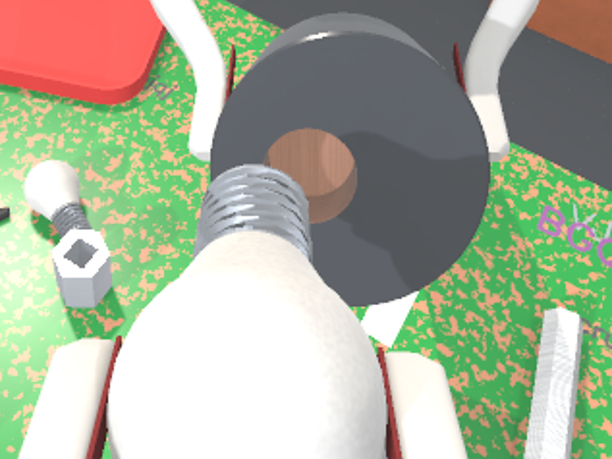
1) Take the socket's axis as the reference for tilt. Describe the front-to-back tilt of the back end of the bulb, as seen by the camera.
Leaning away from the camera
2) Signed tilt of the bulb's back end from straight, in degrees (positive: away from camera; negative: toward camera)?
+16°
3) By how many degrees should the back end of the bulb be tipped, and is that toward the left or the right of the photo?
7°, toward the left.
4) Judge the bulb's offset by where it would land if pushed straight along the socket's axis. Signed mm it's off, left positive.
7.8 mm
